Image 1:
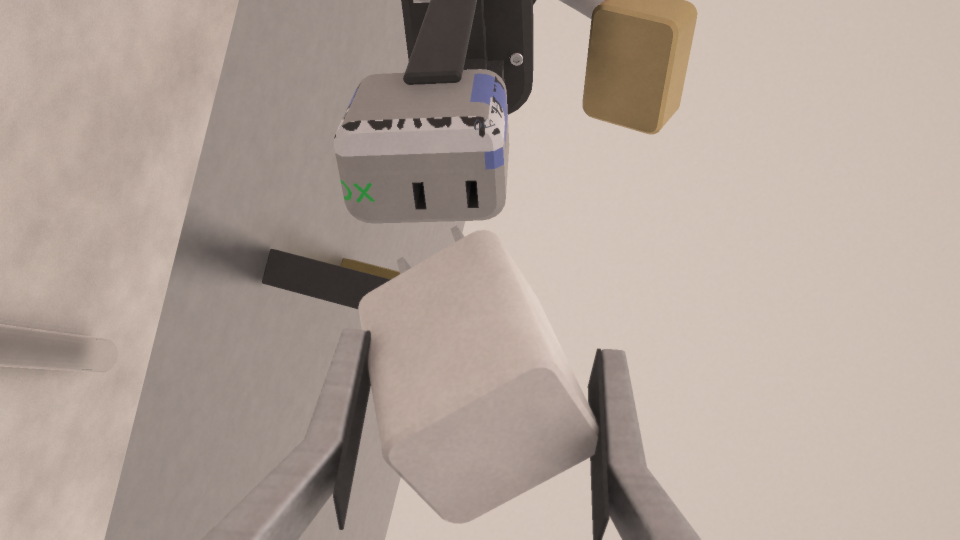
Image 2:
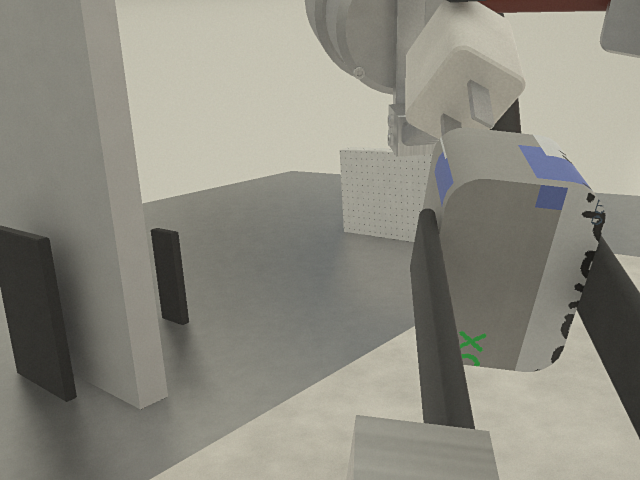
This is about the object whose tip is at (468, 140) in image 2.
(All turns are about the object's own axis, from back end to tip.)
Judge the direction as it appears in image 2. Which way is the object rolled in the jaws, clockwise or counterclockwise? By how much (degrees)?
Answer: Clockwise, 31°

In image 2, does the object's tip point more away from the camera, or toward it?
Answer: Toward

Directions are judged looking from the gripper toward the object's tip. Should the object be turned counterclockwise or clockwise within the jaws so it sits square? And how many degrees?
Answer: Clockwise, 31°
